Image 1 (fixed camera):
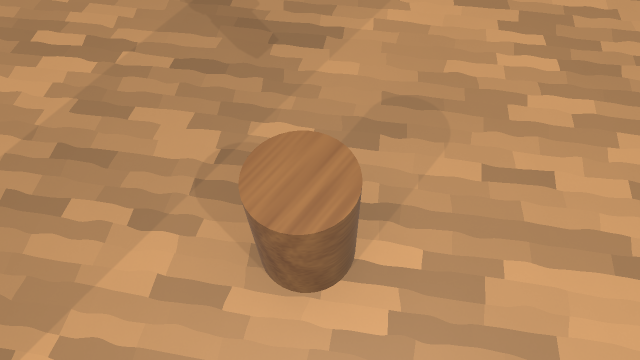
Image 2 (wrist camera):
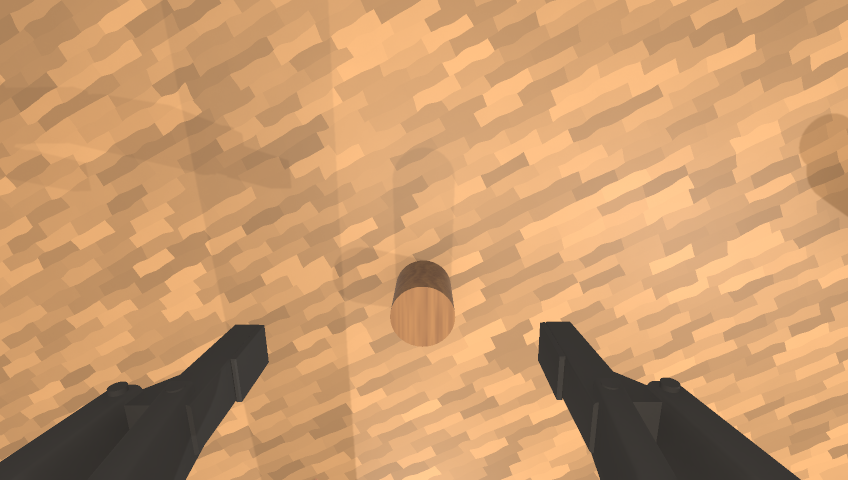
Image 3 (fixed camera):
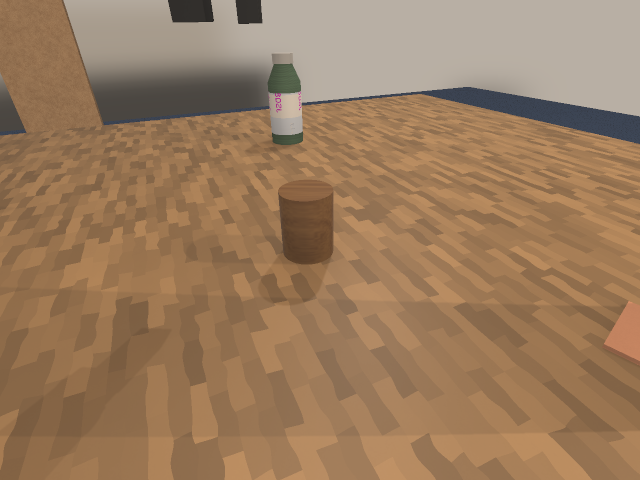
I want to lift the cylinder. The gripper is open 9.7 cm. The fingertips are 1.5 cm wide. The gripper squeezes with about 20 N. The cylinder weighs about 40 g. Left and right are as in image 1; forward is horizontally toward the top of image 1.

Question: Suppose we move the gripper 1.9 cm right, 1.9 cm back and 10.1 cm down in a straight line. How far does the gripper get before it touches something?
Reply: All the way
